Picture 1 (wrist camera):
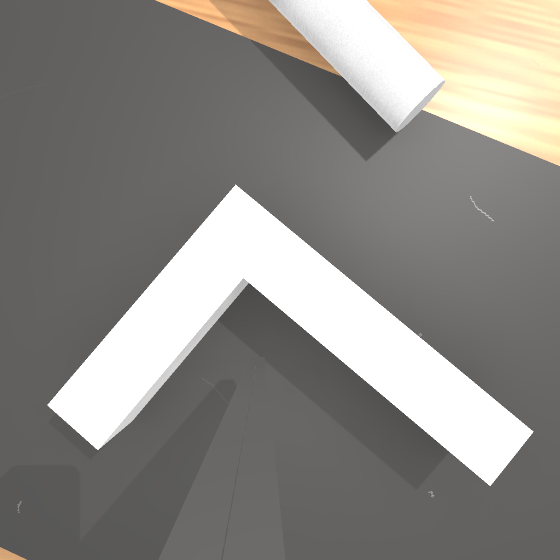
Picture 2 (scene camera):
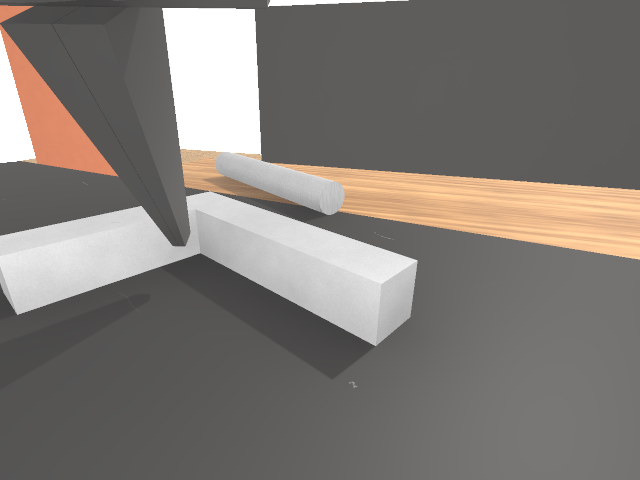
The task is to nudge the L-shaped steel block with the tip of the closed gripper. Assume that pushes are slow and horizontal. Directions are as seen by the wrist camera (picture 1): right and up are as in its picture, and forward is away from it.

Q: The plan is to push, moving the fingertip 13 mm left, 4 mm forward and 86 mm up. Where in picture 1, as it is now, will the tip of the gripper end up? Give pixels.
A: [226, 146]

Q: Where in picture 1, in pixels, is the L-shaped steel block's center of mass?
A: [280, 330]

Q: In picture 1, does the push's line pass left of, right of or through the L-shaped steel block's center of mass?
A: Left of it

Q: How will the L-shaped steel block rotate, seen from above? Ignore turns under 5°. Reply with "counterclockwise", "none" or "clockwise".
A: clockwise

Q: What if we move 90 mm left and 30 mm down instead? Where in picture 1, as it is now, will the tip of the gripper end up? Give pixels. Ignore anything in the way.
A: [27, 442]
